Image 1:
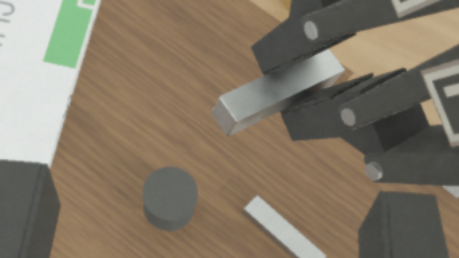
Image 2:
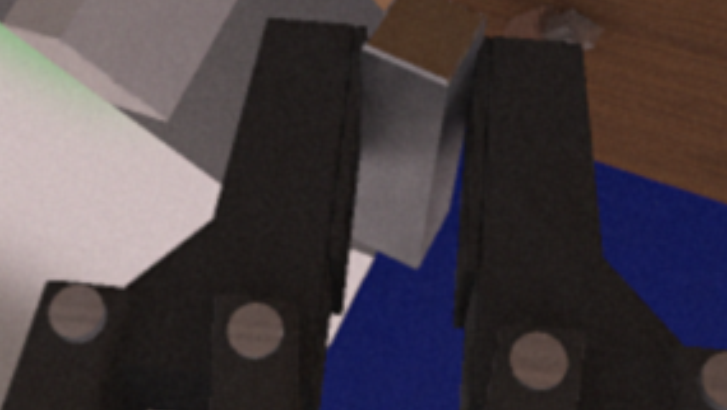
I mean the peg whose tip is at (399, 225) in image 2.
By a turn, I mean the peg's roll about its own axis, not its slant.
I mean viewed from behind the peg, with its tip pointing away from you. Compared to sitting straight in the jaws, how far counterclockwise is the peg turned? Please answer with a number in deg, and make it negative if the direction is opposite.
-22
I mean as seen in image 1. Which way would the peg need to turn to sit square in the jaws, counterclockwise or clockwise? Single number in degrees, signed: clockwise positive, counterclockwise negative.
+22
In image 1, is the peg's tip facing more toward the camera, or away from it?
Toward
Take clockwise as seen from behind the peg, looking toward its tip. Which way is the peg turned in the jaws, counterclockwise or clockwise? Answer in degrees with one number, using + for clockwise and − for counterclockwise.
+22
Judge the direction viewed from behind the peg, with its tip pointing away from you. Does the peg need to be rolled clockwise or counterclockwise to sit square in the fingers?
Counterclockwise
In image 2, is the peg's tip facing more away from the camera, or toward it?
Away
